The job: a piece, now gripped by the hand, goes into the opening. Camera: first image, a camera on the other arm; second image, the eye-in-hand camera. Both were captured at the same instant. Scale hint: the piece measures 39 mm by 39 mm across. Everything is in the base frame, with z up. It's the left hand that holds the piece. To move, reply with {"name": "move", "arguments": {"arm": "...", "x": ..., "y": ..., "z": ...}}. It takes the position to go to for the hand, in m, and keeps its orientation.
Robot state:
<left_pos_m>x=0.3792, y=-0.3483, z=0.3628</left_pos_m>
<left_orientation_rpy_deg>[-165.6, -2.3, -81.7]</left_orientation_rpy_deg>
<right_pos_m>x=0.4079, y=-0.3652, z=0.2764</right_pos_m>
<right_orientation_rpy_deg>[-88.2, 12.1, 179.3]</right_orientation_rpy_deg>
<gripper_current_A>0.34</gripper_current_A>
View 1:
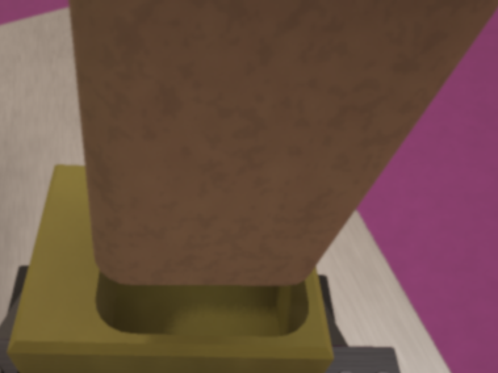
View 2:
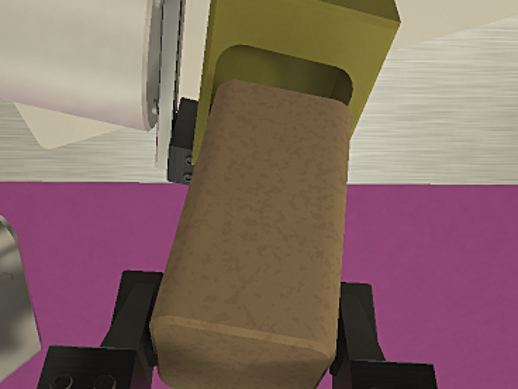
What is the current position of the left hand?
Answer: x=0.3792, y=-0.3483, z=0.3628
